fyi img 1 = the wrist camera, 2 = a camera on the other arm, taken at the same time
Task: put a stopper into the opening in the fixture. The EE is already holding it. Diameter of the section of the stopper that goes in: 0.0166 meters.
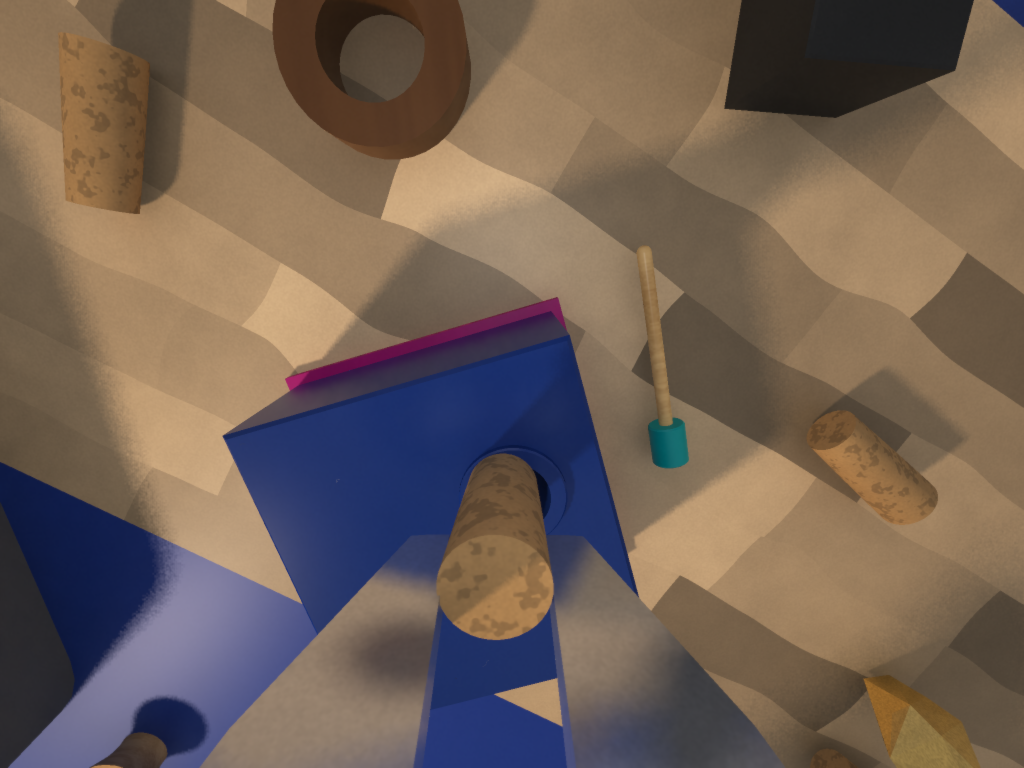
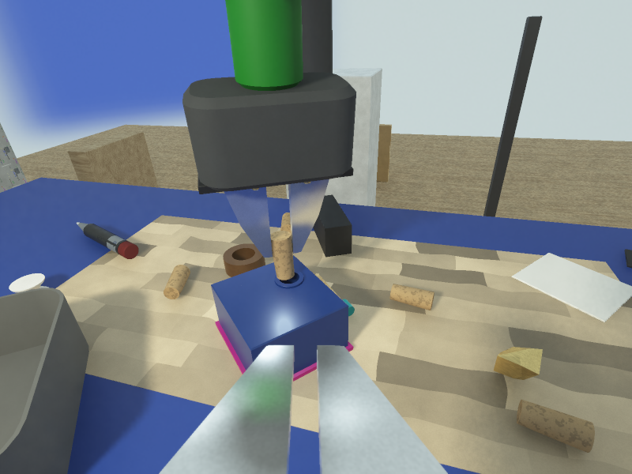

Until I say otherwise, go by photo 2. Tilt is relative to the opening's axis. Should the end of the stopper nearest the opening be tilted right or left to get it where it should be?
left

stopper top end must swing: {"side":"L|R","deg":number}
{"side":"R","deg":2}

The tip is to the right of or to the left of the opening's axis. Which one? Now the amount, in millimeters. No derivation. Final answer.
Left, 2.8 mm

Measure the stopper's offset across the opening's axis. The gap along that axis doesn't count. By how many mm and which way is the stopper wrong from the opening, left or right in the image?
2.8 mm left

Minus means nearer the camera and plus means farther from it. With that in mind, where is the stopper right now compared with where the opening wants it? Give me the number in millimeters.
+3.3 mm

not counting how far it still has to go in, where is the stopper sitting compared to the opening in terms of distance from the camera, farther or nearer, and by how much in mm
farther, 3.3 mm

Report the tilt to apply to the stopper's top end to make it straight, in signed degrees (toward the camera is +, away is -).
+3°

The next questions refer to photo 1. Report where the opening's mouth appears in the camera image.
x=513, y=499

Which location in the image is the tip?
x=502, y=486

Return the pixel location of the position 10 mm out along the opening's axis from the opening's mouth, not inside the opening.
x=514, y=522

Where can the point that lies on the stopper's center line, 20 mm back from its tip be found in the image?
x=499, y=530

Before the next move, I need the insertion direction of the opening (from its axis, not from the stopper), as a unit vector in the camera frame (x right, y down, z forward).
[-0.02, -0.26, 0.97]

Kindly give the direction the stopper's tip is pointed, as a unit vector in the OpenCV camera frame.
[0.01, -0.21, 0.98]

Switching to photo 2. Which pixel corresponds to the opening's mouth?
x=289, y=277

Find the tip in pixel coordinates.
x=285, y=275

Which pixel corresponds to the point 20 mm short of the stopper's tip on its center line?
x=282, y=254

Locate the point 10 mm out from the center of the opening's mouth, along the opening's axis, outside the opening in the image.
x=288, y=267

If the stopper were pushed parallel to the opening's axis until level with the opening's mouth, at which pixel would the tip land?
x=285, y=275

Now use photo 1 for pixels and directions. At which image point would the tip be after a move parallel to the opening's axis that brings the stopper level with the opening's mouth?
x=502, y=484
